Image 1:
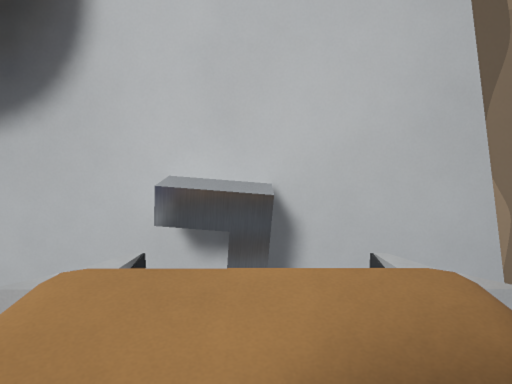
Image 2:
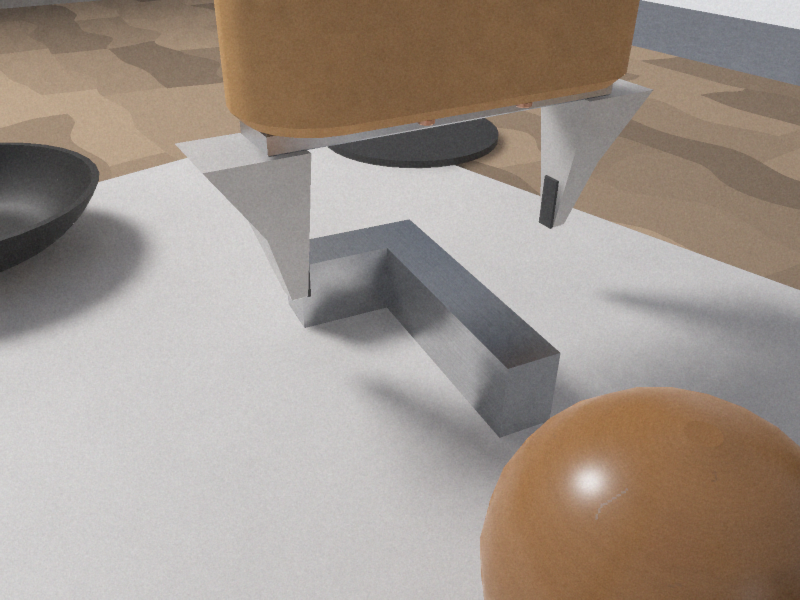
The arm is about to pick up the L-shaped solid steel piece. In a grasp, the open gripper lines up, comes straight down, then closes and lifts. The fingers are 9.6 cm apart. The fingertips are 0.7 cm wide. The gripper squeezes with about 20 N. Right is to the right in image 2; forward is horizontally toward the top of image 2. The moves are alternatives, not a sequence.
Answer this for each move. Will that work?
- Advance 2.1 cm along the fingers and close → Yes
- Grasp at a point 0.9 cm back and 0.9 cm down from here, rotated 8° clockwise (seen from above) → Yes
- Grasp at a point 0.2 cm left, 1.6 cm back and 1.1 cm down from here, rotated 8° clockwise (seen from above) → Yes
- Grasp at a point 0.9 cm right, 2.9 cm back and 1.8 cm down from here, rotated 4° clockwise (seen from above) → Yes
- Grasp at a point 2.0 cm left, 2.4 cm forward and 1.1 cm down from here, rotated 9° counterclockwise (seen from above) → No
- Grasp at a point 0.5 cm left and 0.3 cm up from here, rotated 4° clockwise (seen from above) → No
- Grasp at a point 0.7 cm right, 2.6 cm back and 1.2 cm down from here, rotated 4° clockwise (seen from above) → Yes
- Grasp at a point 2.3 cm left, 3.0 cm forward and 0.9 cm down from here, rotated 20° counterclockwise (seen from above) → No
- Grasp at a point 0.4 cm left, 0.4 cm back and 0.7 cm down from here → Yes
